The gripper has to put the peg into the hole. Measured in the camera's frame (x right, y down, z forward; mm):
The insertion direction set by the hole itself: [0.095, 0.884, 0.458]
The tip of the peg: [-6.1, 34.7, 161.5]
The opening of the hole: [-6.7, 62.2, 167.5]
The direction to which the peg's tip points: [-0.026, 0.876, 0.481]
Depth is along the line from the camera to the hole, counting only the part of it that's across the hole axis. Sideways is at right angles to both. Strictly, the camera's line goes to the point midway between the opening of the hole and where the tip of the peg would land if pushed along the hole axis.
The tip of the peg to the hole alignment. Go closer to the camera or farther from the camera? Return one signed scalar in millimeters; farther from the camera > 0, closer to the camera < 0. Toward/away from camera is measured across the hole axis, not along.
-6.8

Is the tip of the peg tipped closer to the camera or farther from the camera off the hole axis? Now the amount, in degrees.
farther, 2.4°

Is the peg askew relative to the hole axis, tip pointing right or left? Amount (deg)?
left, 6.7°

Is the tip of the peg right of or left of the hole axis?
right
